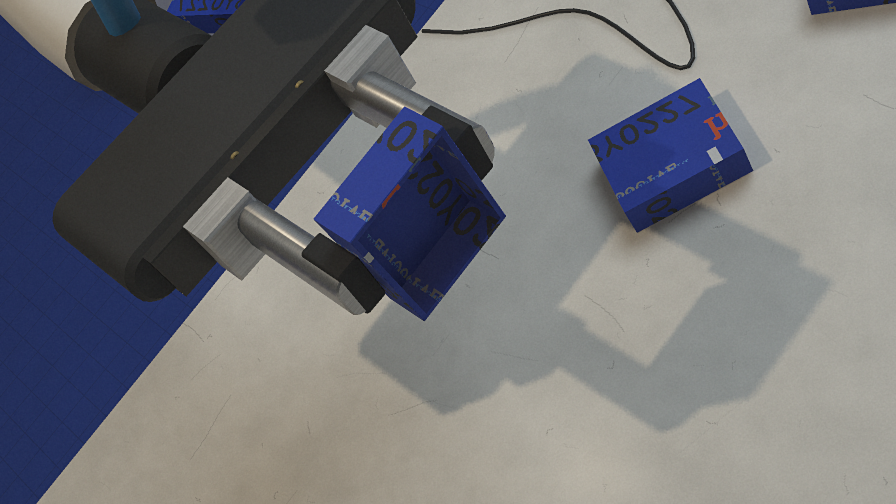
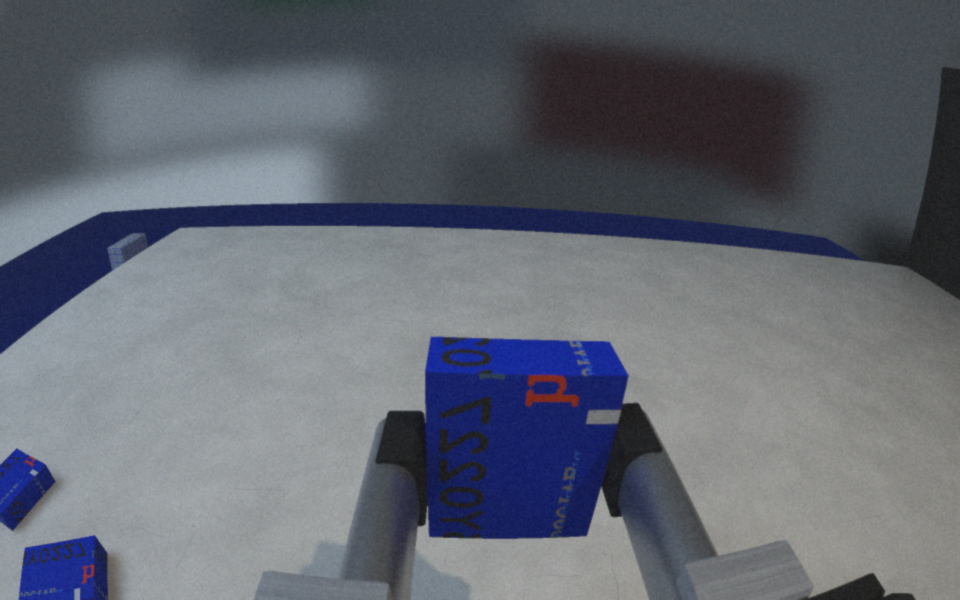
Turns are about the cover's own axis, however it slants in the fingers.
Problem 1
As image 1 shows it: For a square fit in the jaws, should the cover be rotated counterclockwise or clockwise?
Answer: clockwise
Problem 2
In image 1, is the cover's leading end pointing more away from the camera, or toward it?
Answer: toward
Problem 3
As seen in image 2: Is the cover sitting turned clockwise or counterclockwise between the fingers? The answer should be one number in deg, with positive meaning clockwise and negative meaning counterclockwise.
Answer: 3
